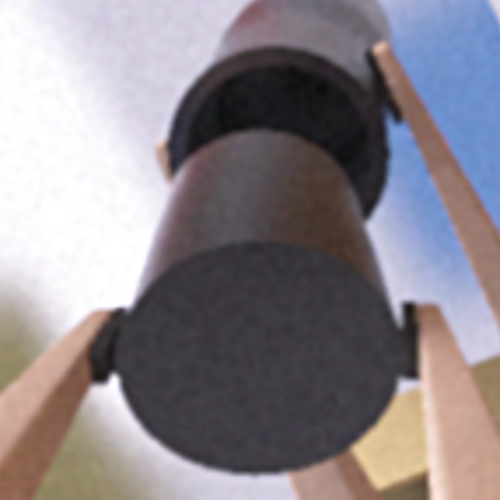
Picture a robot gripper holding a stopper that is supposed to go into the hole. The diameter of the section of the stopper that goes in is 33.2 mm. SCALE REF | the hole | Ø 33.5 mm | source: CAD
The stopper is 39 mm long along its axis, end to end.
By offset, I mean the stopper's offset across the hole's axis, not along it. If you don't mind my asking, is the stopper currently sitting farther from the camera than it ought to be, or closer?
farther
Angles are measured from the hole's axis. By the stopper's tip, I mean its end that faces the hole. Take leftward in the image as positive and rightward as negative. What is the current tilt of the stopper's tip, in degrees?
8°
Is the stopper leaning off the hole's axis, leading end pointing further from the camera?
no
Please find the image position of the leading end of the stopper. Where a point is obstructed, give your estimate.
[262, 220]
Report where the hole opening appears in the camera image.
[279, 157]
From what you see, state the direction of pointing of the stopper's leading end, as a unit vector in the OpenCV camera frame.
[-0.12, -0.47, 0.87]
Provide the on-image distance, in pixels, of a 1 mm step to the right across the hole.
5.6
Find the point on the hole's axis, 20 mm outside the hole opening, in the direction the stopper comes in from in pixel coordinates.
[268, 190]
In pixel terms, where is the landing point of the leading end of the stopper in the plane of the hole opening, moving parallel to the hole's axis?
[276, 175]
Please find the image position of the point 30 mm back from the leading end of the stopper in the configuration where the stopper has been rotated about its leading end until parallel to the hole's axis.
[238, 293]
